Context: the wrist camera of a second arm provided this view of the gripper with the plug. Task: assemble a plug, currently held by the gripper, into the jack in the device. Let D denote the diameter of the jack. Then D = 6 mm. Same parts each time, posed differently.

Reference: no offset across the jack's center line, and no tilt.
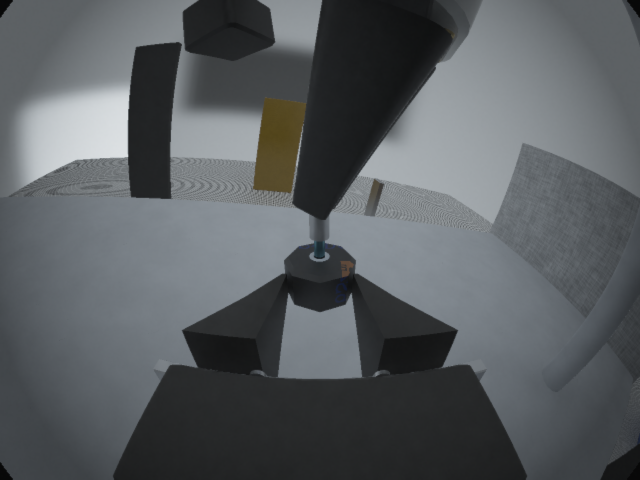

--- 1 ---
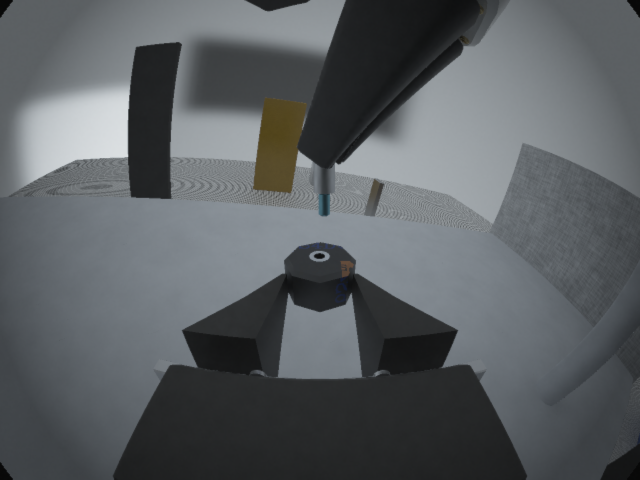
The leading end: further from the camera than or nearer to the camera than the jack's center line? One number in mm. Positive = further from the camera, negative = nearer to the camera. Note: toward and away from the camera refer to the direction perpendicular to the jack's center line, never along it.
-1
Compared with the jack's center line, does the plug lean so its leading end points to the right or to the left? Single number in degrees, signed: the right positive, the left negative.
0
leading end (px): (324, 215)
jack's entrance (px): (319, 256)

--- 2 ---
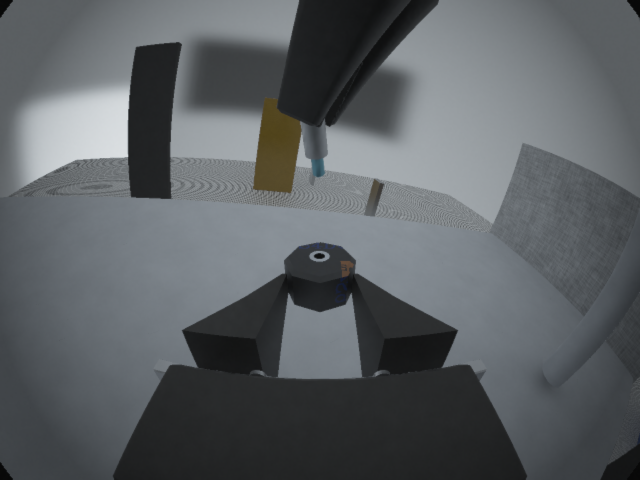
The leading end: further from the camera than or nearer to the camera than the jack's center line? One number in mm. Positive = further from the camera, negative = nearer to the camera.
+2
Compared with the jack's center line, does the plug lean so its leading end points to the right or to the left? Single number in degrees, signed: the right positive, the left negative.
+5
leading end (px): (319, 174)
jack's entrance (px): (319, 256)

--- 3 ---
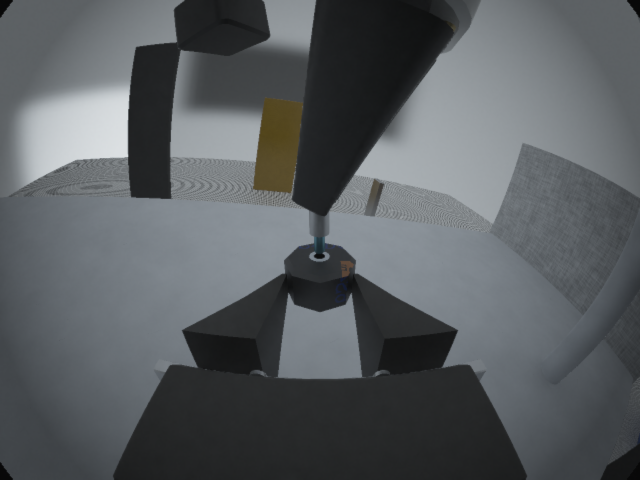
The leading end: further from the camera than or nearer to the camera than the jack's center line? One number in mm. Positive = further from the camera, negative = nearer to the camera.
0
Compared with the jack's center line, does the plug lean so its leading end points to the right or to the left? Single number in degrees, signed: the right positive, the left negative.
0
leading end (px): (319, 252)
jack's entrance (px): (319, 256)

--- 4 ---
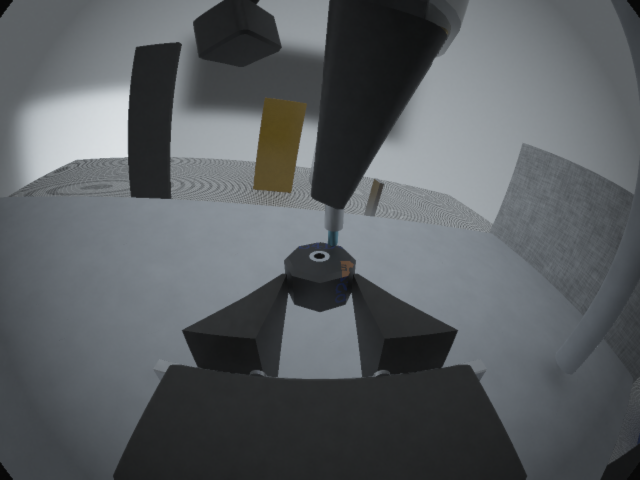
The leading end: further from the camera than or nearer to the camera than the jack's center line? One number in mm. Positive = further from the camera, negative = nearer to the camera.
+10
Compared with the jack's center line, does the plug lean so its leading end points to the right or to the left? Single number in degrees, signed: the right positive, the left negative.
-1
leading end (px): (332, 244)
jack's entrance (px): (319, 256)

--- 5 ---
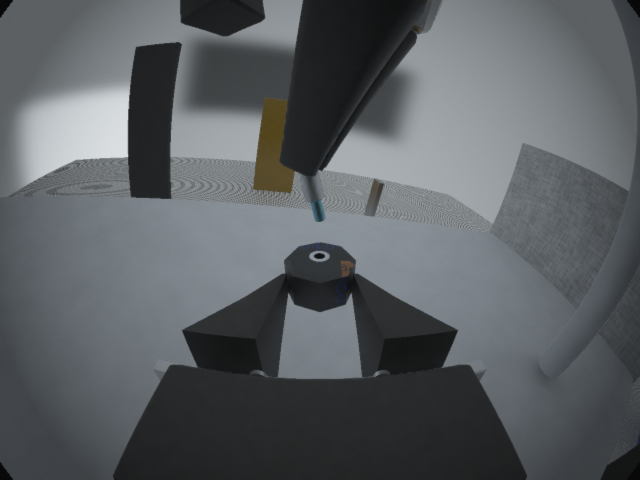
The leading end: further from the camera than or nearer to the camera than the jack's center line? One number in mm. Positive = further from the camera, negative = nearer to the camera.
+2
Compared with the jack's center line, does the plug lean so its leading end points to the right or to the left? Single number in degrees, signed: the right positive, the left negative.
+14
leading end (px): (320, 220)
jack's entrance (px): (319, 256)
